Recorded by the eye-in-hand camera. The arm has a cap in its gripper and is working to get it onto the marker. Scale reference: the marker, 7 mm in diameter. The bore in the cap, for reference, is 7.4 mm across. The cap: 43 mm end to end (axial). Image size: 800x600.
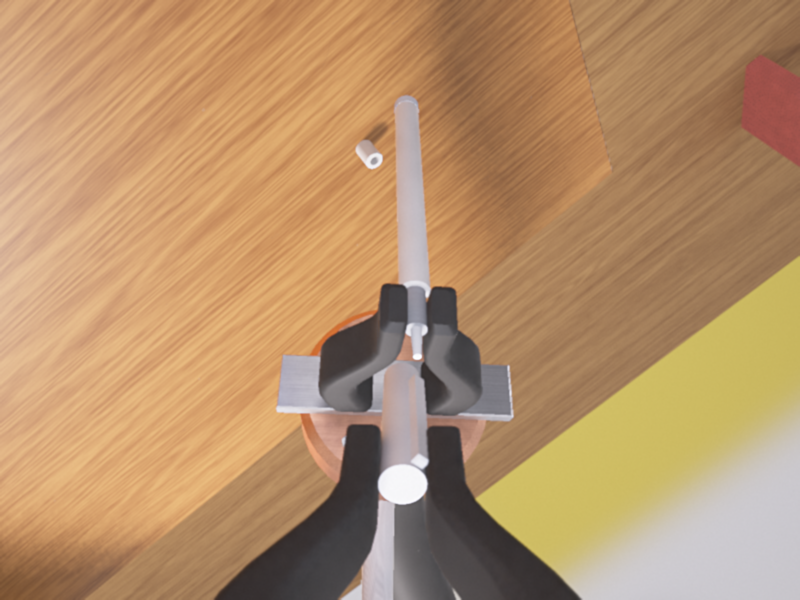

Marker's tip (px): [417, 356]
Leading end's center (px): [401, 377]
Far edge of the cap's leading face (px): [402, 393]
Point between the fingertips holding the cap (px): [403, 446]
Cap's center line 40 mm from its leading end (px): [402, 474]
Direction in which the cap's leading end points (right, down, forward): [0.00, -0.39, 0.92]
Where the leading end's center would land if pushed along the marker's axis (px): [401, 360]
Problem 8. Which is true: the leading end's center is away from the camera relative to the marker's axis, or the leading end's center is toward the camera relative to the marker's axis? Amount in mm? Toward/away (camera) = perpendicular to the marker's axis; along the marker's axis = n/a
Away, 1.4 mm
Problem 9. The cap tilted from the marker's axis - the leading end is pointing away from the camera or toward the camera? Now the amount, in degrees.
Away, 25°
